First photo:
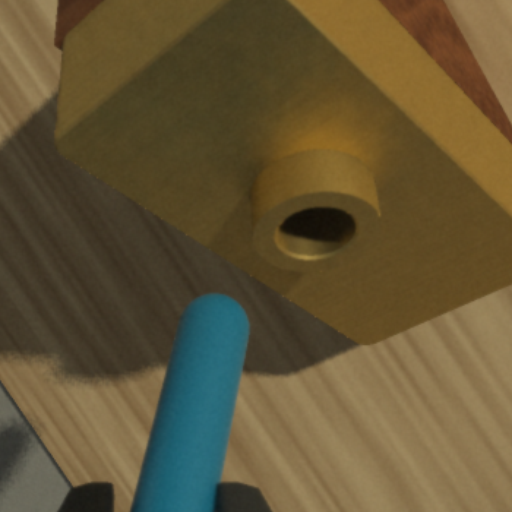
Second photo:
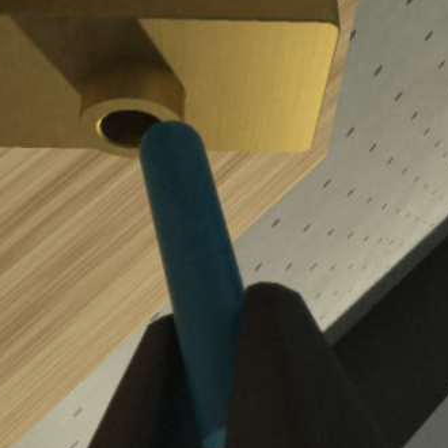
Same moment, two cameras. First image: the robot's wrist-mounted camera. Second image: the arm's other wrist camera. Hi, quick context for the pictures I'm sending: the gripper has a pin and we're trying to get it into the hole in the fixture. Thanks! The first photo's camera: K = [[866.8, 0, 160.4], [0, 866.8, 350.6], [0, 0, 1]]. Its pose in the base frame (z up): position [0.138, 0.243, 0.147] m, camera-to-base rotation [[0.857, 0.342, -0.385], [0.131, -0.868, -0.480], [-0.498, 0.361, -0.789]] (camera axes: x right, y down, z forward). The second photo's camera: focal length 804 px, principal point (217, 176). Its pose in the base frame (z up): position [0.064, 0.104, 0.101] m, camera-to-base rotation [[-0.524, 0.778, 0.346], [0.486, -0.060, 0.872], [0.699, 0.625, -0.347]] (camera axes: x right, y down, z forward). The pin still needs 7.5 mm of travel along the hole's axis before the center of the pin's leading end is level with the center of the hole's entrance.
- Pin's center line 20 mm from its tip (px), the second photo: (197, 254)
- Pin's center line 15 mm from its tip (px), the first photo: (197, 399)
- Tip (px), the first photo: (219, 302)
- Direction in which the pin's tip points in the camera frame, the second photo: [-0.23, -0.80, 0.55]
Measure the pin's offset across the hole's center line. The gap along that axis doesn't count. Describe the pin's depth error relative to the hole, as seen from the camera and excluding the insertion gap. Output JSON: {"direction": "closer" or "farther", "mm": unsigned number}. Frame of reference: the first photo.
{"direction": "farther", "mm": 2}
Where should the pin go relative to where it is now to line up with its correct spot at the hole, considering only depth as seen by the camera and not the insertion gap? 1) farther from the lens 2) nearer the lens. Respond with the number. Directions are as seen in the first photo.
2
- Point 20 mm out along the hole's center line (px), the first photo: (332, 371)
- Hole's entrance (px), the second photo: (131, 130)
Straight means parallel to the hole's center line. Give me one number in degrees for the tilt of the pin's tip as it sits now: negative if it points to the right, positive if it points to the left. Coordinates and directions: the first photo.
-11°
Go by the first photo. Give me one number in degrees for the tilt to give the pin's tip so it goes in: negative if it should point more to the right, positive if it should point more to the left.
+11°
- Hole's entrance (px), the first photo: (316, 234)
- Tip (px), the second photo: (165, 128)
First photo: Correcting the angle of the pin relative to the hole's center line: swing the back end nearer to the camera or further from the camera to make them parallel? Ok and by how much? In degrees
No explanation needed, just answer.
8° further
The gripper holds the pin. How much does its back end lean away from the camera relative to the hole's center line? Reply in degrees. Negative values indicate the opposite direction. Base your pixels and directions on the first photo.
-8
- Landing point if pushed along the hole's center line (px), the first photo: (217, 255)
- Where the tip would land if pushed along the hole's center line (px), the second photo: (167, 83)
